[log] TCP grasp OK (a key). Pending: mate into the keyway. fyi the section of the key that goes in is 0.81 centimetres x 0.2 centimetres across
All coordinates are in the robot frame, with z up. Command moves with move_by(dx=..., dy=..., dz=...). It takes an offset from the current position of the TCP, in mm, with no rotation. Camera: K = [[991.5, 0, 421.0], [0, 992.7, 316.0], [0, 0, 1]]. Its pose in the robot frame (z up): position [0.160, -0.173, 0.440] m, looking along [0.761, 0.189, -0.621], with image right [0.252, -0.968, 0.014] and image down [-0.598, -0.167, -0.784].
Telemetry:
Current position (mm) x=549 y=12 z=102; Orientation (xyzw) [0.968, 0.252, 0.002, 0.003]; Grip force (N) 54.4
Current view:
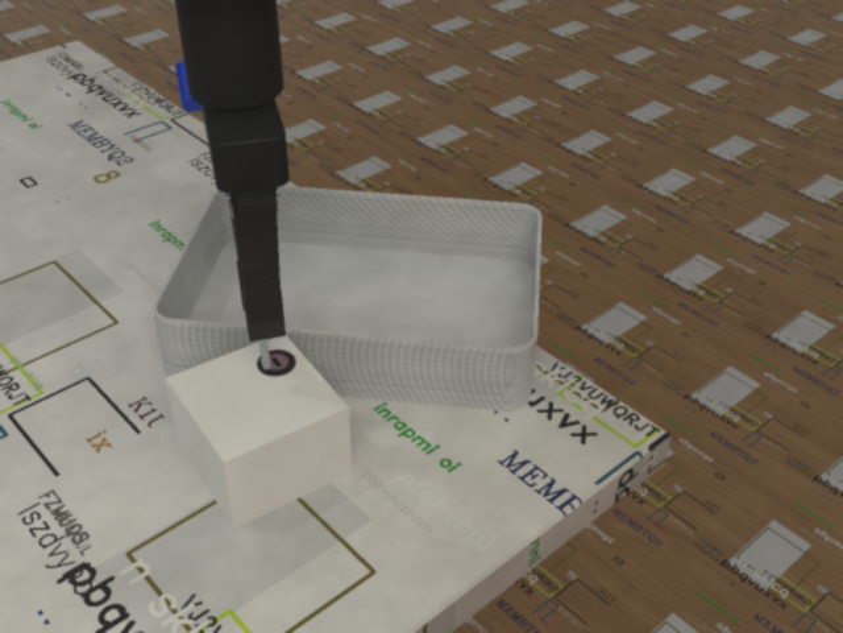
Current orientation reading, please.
[0.968, 0.252, 0.002, 0.003]
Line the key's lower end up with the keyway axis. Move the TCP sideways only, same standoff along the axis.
move_by(dx=9, dy=-3, dz=0)
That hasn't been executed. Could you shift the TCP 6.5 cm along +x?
move_by(dx=65, dy=0, dz=0)
